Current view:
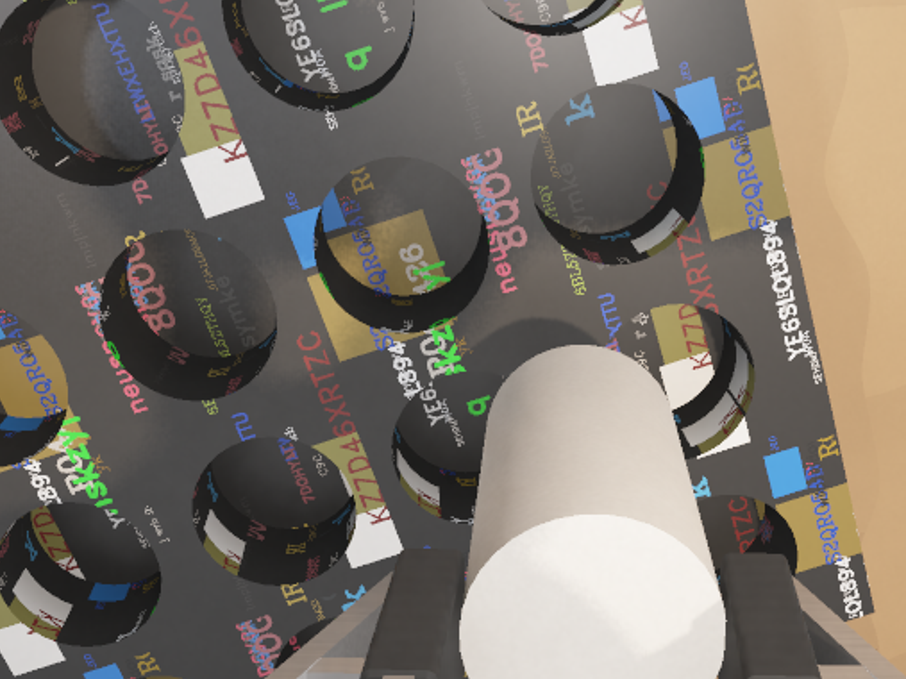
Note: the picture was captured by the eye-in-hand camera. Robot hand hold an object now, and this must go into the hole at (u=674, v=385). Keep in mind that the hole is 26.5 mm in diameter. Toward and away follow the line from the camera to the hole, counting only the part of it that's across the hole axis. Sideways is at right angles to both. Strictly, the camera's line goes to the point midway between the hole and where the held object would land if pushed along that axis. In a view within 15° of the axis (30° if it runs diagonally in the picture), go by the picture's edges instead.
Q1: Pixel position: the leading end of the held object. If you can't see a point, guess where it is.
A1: (580, 437)

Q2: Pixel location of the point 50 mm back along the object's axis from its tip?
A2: (590, 597)

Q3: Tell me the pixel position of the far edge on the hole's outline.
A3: (705, 453)

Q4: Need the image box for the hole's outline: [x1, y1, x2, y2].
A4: [594, 304, 754, 461]

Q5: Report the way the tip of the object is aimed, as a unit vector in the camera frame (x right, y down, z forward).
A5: [-0.01, -0.43, 0.90]

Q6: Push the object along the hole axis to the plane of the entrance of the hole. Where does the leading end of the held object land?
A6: (554, 362)

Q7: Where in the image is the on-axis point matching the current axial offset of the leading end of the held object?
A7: (719, 461)

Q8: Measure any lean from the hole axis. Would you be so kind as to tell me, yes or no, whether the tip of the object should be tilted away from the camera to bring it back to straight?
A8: No

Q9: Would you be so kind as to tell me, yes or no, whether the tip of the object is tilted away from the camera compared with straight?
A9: Yes

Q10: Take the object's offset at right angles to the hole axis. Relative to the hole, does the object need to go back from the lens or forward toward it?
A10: Back from the lens, 12.2 mm.

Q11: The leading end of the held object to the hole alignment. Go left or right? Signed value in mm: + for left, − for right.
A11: -15.8

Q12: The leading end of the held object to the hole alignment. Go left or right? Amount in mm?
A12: Right, 15.8 mm

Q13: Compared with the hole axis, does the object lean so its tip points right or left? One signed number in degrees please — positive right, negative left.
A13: 5

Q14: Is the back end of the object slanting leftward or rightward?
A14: It slants leftward.
